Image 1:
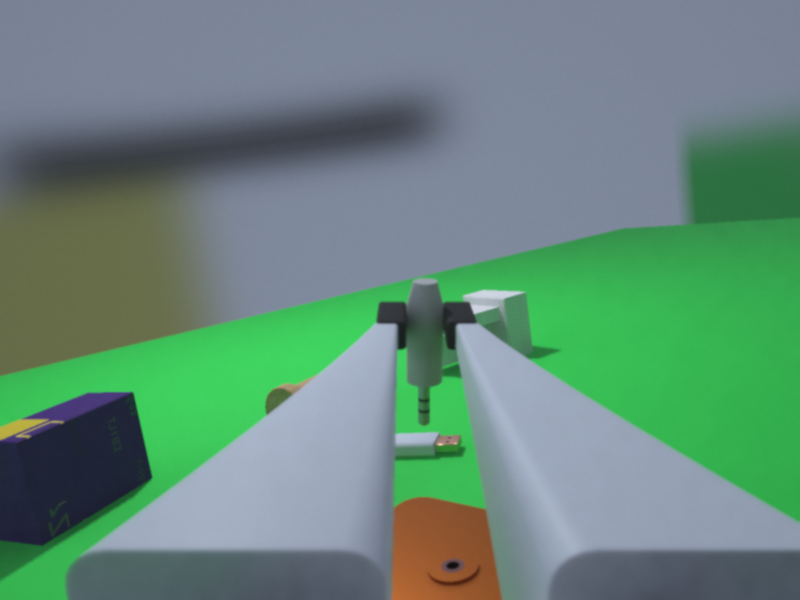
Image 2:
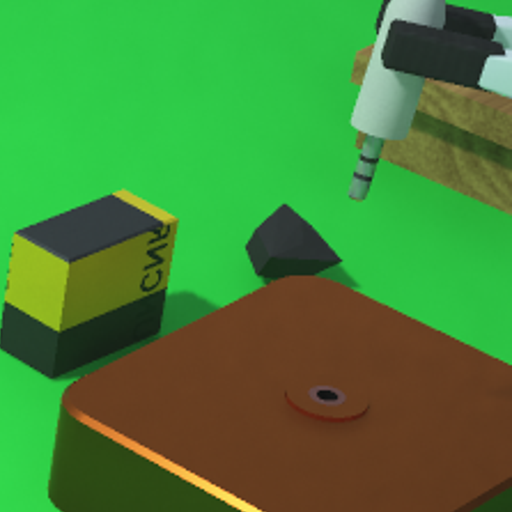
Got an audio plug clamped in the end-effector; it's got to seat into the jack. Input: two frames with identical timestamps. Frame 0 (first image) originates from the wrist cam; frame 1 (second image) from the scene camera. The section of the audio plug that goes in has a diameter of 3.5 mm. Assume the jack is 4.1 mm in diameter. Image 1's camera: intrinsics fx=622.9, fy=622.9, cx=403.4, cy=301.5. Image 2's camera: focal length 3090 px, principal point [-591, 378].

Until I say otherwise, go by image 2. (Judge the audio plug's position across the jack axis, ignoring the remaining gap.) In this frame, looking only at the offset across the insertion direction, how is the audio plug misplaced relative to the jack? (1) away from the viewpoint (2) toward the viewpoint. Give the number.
2
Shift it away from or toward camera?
Away
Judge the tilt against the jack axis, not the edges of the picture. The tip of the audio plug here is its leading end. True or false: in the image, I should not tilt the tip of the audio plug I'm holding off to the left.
True
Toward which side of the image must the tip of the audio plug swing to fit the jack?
Right
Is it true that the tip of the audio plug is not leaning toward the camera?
No
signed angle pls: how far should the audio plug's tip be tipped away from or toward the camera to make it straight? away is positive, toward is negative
+9°
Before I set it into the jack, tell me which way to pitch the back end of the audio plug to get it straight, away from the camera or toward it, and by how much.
Toward the camera by 9°
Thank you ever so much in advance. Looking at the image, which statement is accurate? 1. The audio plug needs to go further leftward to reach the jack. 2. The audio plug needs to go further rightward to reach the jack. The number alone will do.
2
